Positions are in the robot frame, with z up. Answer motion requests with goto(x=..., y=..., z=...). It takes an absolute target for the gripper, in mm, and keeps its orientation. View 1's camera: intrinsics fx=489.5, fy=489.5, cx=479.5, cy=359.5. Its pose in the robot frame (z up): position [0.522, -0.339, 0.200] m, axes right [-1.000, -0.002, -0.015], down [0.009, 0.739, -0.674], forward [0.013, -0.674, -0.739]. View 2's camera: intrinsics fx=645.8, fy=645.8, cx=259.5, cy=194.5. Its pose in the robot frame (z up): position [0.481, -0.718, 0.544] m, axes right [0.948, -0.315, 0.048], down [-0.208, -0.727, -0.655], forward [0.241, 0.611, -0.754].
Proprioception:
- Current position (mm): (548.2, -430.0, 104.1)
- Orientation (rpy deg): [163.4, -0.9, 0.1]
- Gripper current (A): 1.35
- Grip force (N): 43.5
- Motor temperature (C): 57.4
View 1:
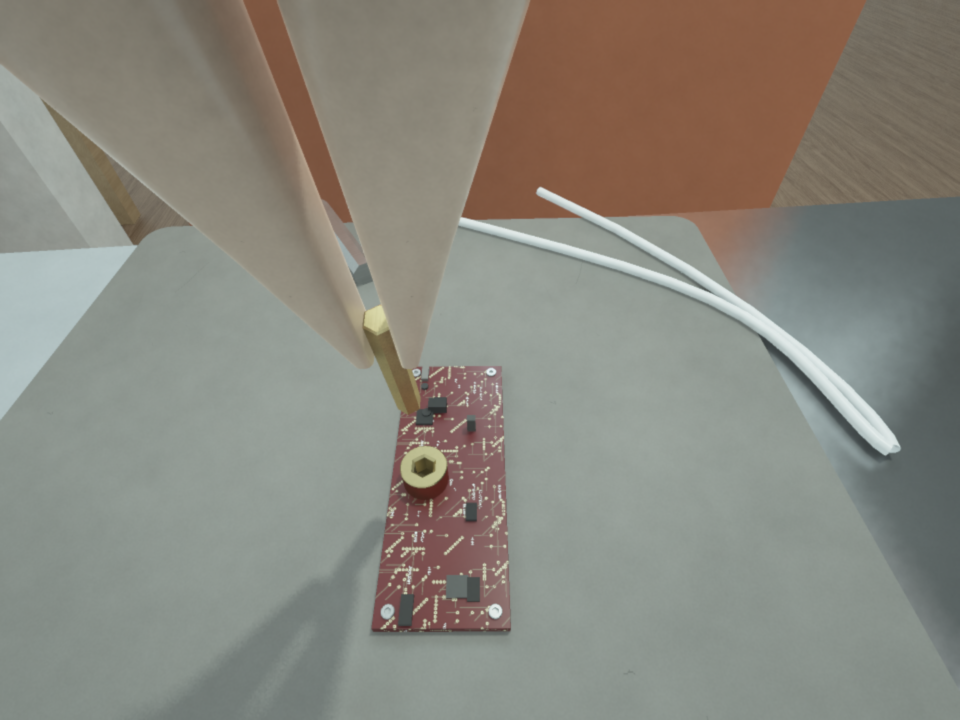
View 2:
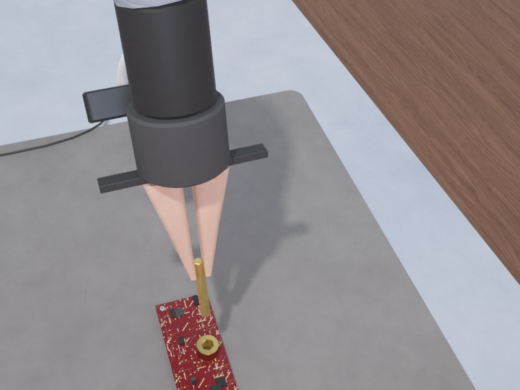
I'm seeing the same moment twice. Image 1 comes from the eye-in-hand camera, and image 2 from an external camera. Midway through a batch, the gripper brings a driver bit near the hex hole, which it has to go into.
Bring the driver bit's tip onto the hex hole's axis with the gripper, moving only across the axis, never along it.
goto(x=548.2, y=-433.1, z=104.1)
